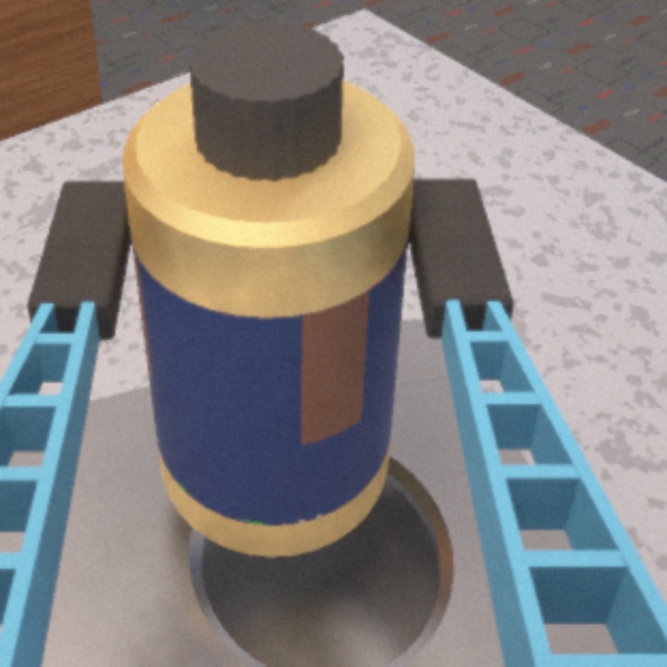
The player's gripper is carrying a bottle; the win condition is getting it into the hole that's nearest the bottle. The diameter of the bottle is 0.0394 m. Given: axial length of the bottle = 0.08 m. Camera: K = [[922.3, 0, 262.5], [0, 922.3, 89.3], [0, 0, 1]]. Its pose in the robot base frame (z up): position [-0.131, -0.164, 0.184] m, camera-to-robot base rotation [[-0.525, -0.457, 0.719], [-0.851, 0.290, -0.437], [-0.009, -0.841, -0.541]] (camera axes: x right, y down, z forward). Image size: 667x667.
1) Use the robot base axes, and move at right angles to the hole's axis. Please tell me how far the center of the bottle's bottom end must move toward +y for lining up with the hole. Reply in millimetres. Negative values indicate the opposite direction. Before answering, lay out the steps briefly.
Move to the right ≈ 8.3 mm, along [-0.56, -0.83, 0.00]
Move away from the viewer ≈ -10.9 mm, along [0.83, -0.56, 0.00]
y: 8.3 × -0.83 + -10.9 × -0.56 = -0.8 mm
=> -0.8

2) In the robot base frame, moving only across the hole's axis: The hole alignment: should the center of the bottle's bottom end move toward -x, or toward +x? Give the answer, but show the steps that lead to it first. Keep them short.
Move to the right ≈ 8.3 mm, along [-0.56, -0.83, 0.00]
Move away from the viewer ≈ -10.9 mm, along [0.83, -0.56, 0.00]
x: 8.3 × -0.56 + -10.9 × 0.83 = -13.7 mm
=> -x

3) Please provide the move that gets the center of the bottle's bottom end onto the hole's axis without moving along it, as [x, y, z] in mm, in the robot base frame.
[-13.7, -0.7, 0.0]

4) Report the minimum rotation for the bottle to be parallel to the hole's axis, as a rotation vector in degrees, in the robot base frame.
[0, 0, 0]

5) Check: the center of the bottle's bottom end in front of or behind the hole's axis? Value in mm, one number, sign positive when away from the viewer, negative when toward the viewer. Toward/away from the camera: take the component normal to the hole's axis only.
10.9

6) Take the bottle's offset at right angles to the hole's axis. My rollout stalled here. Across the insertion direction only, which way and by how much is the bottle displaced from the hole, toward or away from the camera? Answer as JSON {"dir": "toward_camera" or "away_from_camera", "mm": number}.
{"dir": "away_from_camera", "mm": 10.9}

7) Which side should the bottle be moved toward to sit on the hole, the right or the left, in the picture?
right

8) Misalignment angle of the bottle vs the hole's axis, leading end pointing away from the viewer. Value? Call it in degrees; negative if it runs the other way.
0
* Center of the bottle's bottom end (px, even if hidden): (274, 453)
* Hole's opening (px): (320, 546)
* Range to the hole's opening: 17.5 cm
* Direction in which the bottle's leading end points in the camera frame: [0.02, 0.84, 0.54]
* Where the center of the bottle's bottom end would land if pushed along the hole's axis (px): (274, 486)
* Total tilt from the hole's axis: 1°
